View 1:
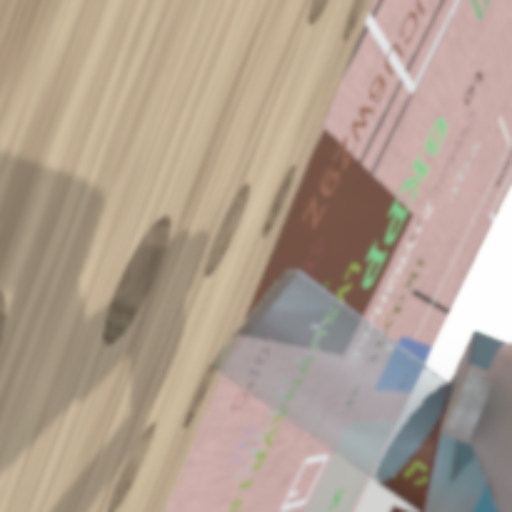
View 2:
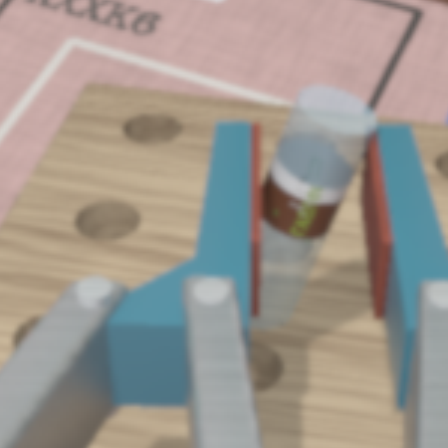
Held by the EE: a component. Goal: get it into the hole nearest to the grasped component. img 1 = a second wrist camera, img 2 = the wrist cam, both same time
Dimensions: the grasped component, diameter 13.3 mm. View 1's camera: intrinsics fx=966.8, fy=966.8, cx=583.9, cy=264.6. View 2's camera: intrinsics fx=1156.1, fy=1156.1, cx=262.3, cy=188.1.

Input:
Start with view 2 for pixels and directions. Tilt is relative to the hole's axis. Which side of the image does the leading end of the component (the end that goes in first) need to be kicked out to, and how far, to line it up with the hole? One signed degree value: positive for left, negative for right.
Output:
-16°
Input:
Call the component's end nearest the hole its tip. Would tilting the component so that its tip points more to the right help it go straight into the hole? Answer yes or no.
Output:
yes
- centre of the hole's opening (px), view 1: (138, 280)
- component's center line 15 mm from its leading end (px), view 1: (365, 396)
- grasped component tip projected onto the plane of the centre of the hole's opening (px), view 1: (152, 276)
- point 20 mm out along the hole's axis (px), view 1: (332, 354)
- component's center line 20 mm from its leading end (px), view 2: (290, 220)
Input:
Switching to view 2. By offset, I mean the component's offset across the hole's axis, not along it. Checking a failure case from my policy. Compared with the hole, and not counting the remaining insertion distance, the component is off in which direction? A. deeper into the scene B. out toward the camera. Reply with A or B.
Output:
A
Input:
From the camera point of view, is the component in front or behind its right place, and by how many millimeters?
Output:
Behind, 4.8 mm
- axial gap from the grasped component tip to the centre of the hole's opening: 10.5 mm
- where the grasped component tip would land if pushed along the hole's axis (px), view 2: (253, 348)
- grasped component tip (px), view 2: (254, 305)
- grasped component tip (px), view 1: (250, 314)
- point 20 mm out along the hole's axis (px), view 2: (247, 281)
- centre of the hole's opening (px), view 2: (245, 366)
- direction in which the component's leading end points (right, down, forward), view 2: [-0.31, 0.77, 0.56]
